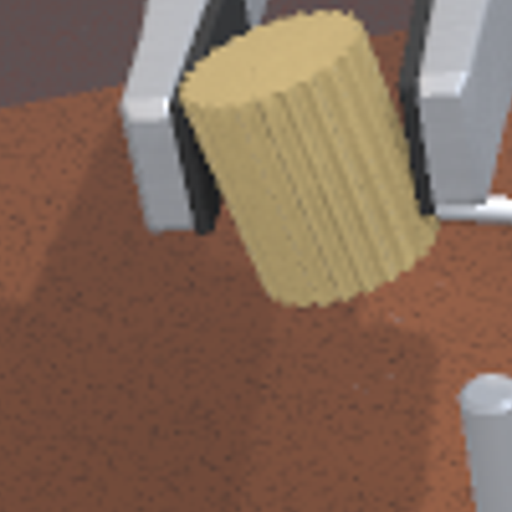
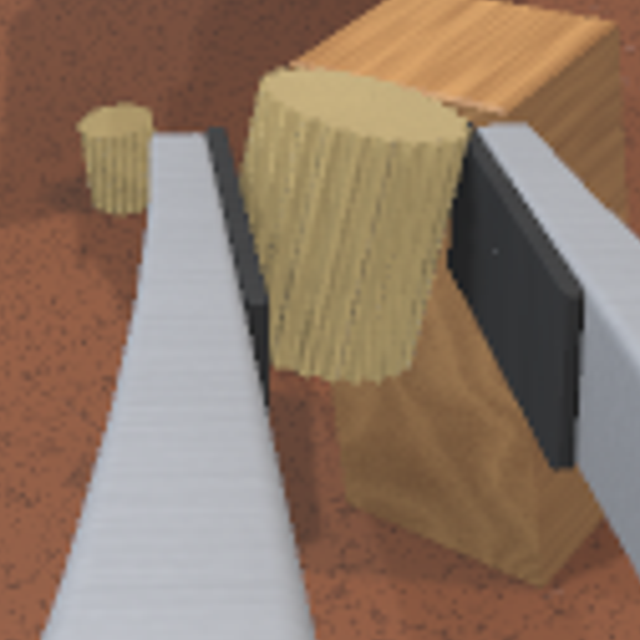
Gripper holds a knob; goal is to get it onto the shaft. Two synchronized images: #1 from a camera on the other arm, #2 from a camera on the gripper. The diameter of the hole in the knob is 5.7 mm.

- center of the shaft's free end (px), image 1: [489, 389]
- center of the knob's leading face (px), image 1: [351, 254]
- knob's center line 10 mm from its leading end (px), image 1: [308, 150]
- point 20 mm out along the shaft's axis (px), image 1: [462, 200]
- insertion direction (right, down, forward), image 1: [0.10, 0.75, 0.65]
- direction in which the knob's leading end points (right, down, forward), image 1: [0.31, 0.80, 0.52]
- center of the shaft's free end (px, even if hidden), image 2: [190, 532]
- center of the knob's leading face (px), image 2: [310, 332]
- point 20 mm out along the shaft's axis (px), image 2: [180, 280]
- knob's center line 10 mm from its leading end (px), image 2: [339, 210]
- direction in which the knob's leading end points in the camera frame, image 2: [-0.18, 0.95, 0.26]
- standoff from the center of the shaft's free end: 0.015 m
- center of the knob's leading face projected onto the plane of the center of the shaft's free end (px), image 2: [316, 526]
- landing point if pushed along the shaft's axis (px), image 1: [377, 397]

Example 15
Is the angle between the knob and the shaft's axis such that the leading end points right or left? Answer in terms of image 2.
left

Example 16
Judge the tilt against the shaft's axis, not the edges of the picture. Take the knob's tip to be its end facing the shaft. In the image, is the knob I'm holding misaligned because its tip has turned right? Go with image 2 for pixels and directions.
No

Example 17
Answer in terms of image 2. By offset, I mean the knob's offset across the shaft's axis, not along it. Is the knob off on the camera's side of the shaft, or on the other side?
the other side

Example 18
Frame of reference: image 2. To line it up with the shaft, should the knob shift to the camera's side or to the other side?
the camera's side

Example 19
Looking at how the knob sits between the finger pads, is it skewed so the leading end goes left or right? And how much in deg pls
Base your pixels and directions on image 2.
12 degrees left

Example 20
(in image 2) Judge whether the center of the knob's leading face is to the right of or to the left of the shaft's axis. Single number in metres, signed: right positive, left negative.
0.010

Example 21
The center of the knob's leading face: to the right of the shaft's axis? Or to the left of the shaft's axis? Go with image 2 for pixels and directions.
right

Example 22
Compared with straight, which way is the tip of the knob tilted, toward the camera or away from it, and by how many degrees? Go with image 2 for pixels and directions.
Away from the camera, 6°
